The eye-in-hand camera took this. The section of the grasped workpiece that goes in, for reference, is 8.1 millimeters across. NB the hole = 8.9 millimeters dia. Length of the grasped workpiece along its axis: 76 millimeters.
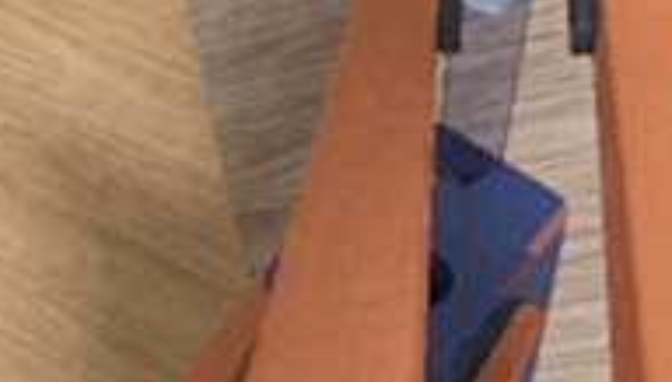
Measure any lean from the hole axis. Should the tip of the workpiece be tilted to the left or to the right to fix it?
The tip should be tilted to the right.
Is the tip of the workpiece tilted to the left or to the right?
The tip is tilted to the left.
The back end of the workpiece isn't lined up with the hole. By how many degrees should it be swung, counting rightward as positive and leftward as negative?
-2°
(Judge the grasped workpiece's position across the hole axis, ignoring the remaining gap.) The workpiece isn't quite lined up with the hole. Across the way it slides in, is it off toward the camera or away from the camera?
away
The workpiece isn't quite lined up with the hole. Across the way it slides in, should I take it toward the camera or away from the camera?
toward
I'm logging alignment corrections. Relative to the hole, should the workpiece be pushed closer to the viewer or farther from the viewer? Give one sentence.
It should be pushed closer to the viewer.
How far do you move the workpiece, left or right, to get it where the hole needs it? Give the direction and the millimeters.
5 mm left
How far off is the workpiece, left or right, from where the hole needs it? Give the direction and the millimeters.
5 mm right
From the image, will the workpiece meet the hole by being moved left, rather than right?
Yes
